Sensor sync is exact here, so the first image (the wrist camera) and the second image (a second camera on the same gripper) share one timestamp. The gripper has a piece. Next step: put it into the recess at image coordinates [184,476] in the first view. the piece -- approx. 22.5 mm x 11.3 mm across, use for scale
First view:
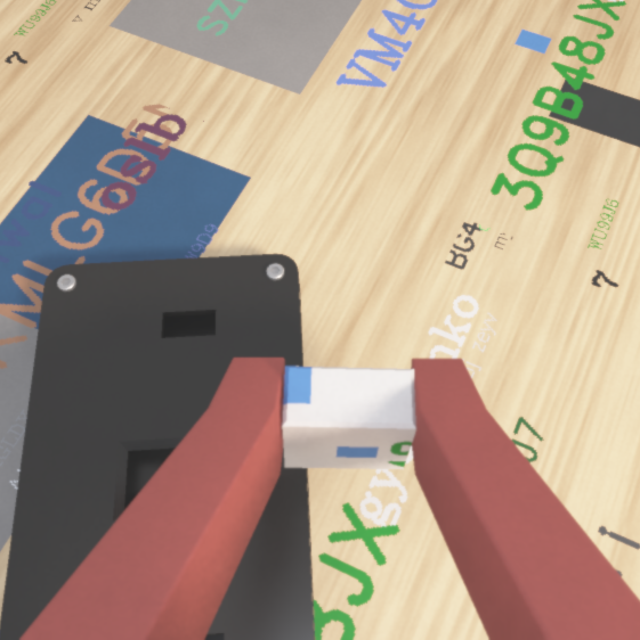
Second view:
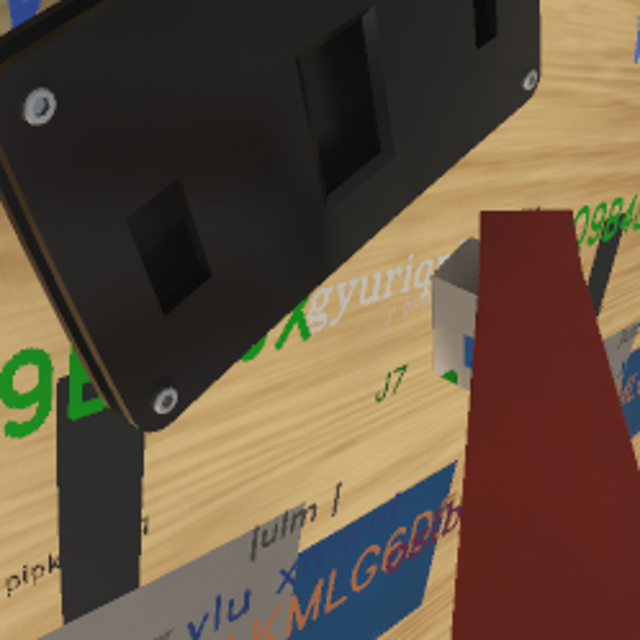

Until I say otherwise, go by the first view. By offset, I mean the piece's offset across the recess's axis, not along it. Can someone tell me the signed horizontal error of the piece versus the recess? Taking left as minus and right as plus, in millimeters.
+32 mm
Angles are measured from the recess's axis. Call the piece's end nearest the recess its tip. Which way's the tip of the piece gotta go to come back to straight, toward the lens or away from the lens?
Away
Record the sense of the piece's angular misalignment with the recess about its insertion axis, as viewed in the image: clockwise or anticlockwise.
clockwise
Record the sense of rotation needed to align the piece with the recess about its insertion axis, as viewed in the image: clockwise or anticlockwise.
anticlockwise
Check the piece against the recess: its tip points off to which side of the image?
Left
